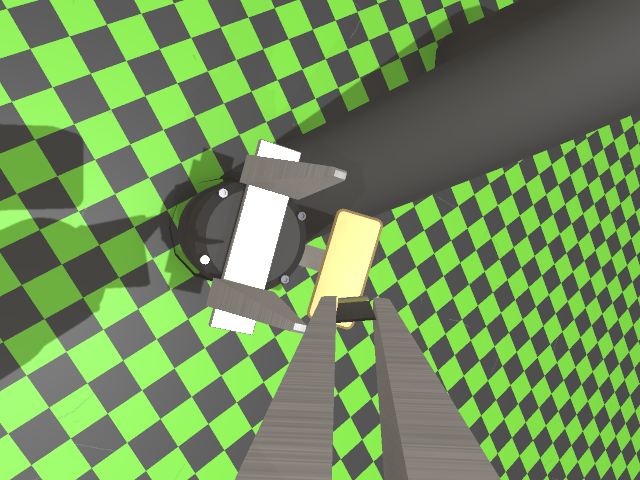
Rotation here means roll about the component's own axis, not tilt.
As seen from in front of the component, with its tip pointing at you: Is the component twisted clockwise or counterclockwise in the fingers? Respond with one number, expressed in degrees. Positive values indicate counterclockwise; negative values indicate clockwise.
-7
